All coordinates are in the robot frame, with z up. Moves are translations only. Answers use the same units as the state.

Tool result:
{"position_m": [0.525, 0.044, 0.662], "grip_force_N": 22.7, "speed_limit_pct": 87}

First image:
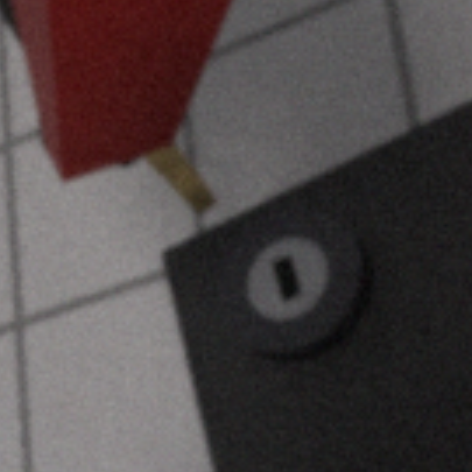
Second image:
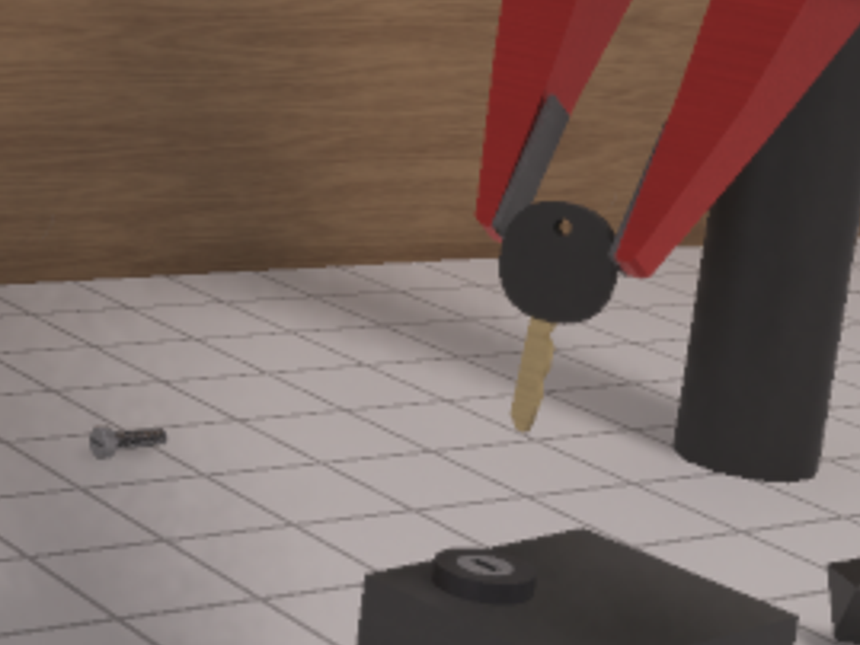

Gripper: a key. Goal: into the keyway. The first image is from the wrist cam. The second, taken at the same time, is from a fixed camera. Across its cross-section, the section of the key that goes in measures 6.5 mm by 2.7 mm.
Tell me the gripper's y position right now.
0.044

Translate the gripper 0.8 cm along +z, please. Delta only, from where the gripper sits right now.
[0.000, 0.000, 0.008]
